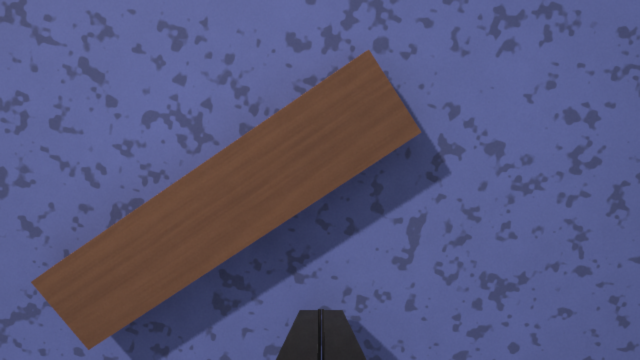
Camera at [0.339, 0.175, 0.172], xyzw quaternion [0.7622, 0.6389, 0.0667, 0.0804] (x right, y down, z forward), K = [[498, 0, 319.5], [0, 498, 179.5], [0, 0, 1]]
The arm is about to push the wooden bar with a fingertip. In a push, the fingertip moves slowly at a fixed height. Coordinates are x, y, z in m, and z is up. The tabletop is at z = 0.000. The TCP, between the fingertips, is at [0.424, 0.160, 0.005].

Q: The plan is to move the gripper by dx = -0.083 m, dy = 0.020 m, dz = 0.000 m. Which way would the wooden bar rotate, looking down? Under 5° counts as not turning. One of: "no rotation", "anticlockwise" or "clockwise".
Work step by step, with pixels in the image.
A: The push goes from [321, 318] to [336, 77].
In the image, it goes mostly up.
The center of mass is at [223, 204].
The push's line passes right of the center of mass.
Pushing up, right of the center of mass, turns it counterclockwise.
Answer: anticlockwise
